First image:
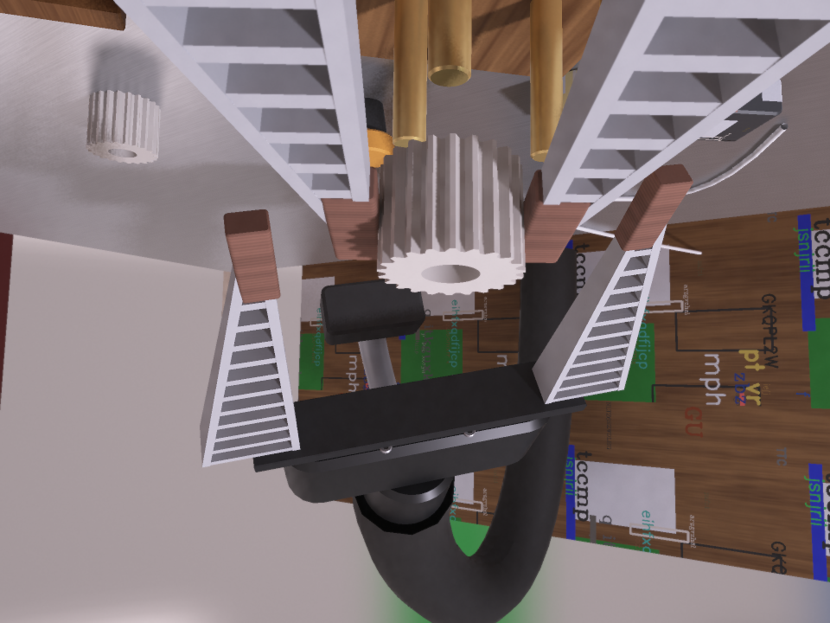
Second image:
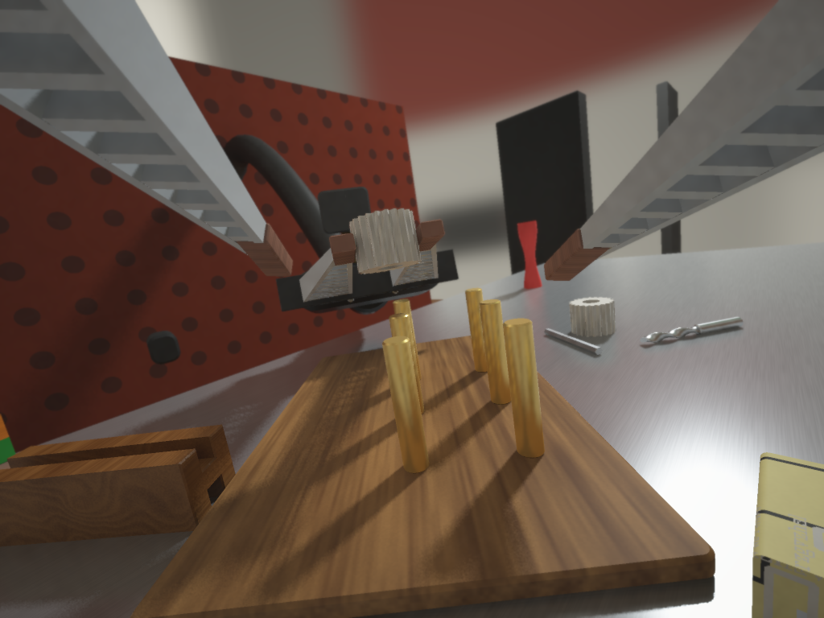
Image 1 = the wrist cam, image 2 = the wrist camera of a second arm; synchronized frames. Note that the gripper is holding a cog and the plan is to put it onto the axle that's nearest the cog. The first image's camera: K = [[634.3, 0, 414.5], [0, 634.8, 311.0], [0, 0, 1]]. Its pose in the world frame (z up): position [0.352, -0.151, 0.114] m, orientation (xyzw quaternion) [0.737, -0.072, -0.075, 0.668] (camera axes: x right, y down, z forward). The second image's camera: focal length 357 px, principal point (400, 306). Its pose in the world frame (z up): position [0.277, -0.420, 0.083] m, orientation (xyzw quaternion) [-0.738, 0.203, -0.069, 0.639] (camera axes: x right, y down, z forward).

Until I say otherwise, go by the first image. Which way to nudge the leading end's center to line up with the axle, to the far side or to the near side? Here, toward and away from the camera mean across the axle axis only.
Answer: far side
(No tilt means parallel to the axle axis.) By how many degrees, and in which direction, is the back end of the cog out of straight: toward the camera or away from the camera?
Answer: 9°, toward the camera
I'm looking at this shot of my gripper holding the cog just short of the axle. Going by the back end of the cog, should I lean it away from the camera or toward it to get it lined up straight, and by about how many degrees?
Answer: Away from the camera, 9°
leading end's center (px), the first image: (450, 170)
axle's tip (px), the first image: (449, 78)
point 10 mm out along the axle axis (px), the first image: (448, 124)
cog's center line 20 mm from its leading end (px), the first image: (450, 265)
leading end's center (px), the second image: (390, 267)
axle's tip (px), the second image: (398, 315)
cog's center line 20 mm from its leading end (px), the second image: (381, 222)
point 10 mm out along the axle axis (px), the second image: (395, 292)
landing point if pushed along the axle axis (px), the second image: (397, 313)
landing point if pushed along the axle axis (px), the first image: (451, 70)
